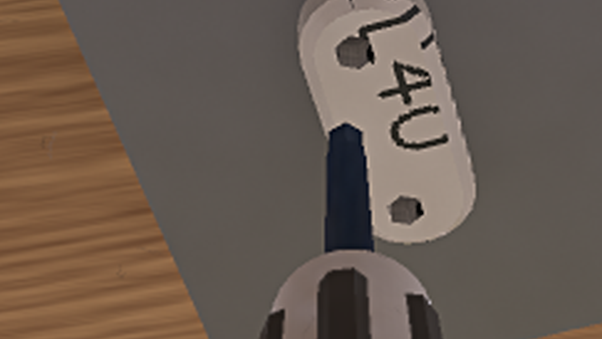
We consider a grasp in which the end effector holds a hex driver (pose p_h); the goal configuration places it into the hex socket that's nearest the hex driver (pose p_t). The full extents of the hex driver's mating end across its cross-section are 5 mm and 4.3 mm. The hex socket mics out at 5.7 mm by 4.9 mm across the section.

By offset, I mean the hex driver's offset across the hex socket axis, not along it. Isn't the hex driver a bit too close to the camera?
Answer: No
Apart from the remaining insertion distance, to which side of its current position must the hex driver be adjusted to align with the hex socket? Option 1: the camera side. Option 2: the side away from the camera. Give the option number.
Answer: 1
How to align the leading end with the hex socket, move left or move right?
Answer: right
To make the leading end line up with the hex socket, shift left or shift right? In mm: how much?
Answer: right, 2.3 mm
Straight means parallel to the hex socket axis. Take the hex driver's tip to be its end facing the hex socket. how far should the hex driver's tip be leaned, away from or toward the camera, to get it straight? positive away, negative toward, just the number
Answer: -21°
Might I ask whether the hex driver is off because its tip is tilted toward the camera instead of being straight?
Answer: No
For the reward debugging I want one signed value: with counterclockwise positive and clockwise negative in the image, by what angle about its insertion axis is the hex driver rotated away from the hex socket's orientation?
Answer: -16°
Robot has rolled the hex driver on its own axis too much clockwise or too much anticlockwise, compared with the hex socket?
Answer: clockwise
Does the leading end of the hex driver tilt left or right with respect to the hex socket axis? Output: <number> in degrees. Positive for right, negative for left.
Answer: +1
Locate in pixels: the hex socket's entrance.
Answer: (354,52)
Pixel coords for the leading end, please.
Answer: (345,140)
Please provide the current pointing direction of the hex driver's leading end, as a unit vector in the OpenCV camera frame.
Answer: [0.00, -0.23, 0.97]
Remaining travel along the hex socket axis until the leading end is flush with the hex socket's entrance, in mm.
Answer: 15.4 mm
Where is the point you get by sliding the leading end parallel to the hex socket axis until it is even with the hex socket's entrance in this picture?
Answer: (339,76)
